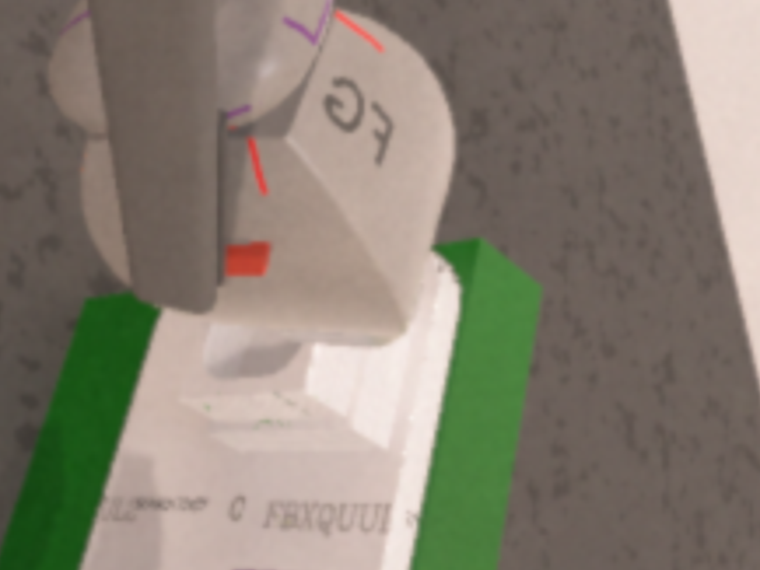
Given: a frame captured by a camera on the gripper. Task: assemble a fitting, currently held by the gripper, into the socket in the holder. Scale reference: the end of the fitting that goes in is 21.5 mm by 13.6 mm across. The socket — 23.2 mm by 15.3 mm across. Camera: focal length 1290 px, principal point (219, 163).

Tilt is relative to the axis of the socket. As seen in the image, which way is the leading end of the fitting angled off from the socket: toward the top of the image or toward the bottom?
bottom

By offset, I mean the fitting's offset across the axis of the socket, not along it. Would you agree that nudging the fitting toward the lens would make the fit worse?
Yes

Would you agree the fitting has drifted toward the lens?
Yes

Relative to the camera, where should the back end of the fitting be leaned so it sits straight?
Away from the camera

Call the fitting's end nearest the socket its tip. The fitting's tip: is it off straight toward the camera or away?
Away, by 12.0°.
